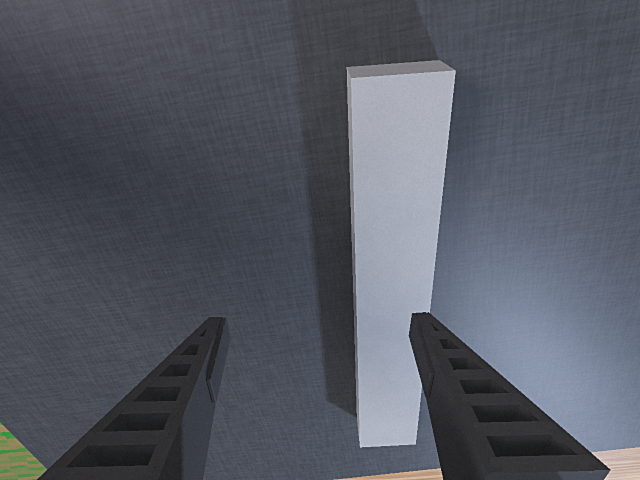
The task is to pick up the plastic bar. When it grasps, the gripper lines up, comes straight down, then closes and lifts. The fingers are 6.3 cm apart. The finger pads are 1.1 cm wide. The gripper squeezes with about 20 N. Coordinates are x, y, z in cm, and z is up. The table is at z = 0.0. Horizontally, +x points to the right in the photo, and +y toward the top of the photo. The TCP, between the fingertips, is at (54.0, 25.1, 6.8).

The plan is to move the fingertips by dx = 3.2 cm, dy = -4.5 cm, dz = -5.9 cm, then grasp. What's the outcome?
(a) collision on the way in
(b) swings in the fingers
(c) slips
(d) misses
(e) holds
e

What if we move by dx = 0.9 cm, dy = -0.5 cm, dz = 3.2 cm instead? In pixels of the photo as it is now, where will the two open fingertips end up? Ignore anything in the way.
(244, 421) and (463, 415)

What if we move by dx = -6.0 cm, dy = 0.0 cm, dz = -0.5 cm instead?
(63, 319) and (240, 315)
